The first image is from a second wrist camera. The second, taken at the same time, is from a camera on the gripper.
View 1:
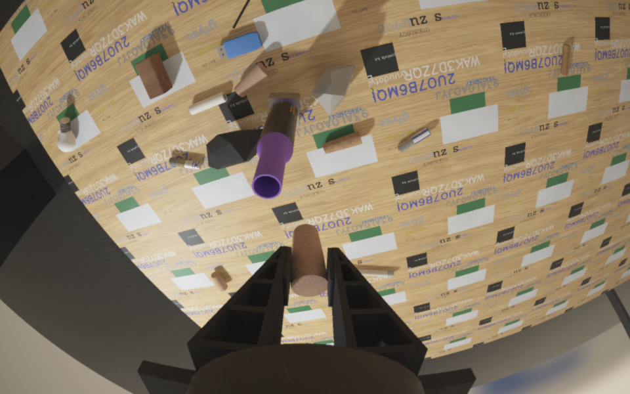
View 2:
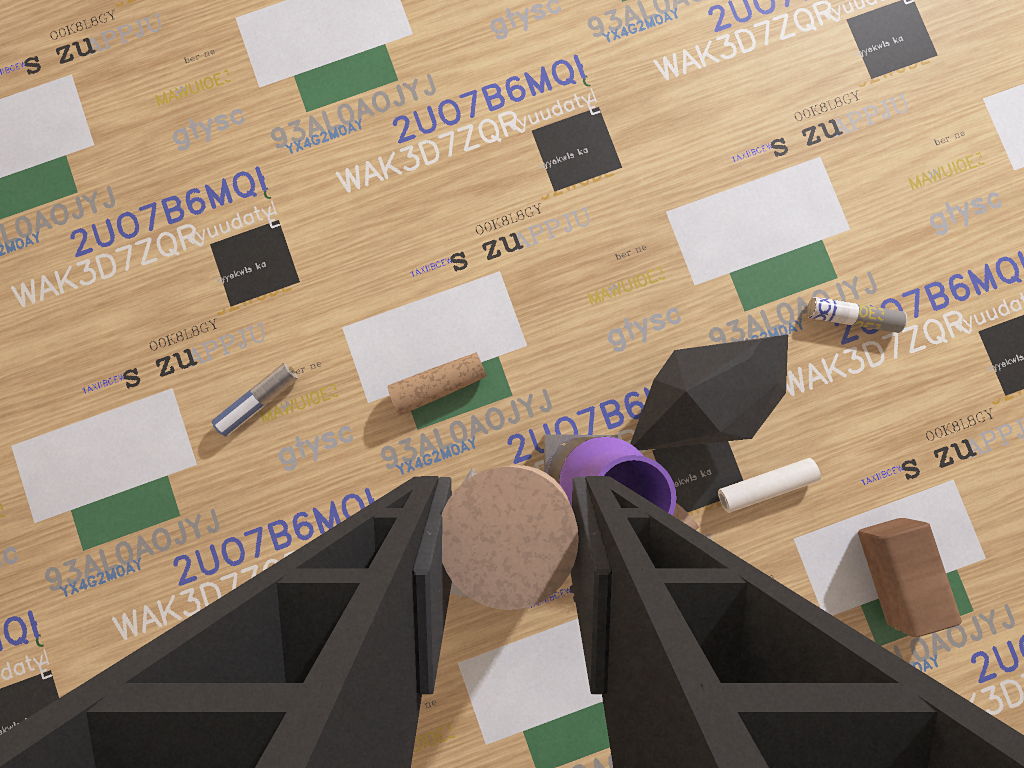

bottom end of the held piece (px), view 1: [305, 233]
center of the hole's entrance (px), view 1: [266, 187]
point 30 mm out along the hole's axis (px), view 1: [260, 215]
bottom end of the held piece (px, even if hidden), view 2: [525, 508]
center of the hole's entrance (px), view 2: [634, 497]
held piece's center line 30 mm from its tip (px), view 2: [512, 529]
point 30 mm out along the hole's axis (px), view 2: [659, 509]
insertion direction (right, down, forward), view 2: [0.01, 0.08, 1.00]
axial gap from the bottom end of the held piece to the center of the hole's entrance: 43.0 mm
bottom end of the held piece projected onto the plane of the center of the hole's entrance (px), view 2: [522, 490]
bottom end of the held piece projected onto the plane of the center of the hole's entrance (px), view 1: [307, 189]
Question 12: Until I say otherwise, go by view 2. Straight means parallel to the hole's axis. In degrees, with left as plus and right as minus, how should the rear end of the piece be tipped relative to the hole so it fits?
-4°
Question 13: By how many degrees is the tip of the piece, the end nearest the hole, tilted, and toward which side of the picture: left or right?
4° to the right
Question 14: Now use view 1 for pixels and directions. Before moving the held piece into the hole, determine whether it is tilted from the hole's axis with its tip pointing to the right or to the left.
left
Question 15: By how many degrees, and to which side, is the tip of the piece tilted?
4° to the left
